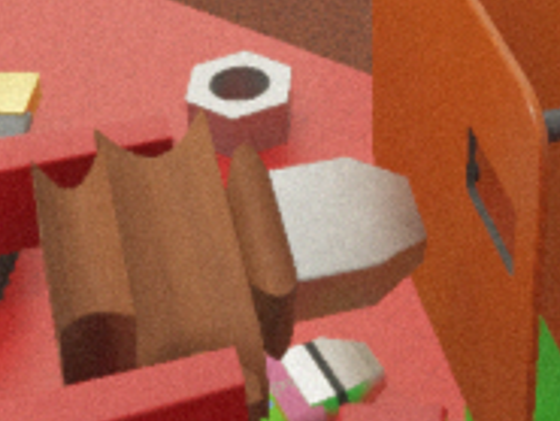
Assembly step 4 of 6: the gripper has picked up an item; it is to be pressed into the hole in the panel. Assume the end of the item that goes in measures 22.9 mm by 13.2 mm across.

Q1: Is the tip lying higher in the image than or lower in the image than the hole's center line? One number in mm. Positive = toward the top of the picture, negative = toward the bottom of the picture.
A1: -0.8

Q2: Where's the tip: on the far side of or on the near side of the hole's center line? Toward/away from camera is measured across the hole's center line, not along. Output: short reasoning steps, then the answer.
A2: Tip at [414, 219], hole at [489, 199]
Gap along the axis ≈ 10.4 mm
Pushed straight in, it lands at [471, 207]
Its miss has a component of 19.8 px to the far side
Scale that way ≈ 1.53 px/mm
Offset = 19.8 / 1.53 = 12.9 mm
=> far side

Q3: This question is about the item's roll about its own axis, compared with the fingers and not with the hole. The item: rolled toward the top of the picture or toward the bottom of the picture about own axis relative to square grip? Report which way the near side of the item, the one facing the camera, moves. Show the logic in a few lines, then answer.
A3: Across its tip, its midline runs from [404, 189] to [425, 250]
Square in the fingers, that would run from [404, 195] to [426, 243]
So it's rolled about 15° toward the bottom of the picture
=> down

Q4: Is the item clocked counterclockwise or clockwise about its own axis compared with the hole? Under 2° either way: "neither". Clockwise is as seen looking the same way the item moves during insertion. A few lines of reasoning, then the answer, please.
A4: Across its tip, its midline runs from [404, 189] to [425, 250]
Matched to the hole, that would run from [404, 195] to [426, 243]
So it's rolled about 15° clockwise
=> clockwise

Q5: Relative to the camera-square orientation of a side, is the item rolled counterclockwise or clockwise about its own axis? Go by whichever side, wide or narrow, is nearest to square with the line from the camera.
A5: counterclockwise
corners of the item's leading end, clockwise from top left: [406, 176], [427, 237], [423, 263], [402, 202]
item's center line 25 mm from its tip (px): [273, 248]
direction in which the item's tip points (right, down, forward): [0.94, -0.13, 0.32]
